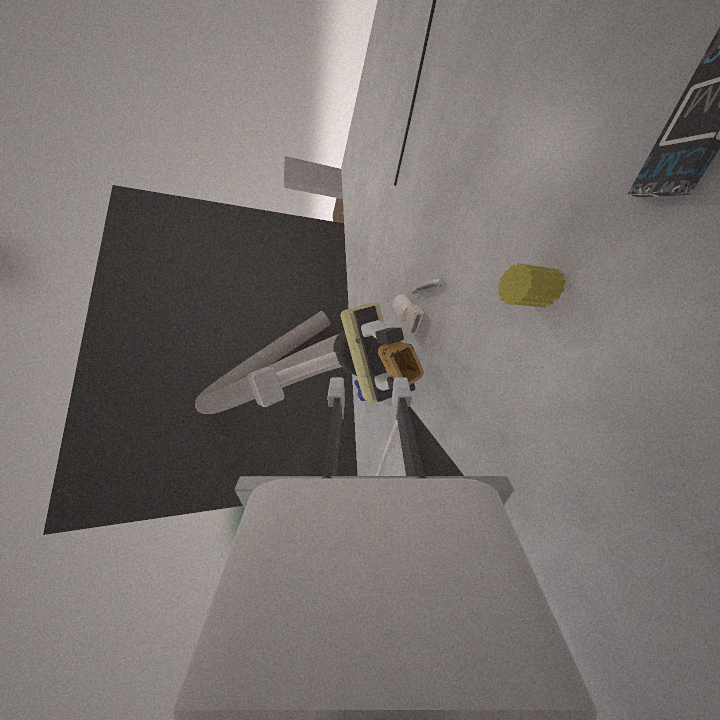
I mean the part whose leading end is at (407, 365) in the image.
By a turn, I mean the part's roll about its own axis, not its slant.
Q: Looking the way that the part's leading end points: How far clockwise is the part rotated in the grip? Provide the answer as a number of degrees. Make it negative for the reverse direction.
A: 13

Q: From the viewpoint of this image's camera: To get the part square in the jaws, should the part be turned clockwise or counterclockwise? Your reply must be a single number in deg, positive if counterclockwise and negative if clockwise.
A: -13

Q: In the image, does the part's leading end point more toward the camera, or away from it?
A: Toward
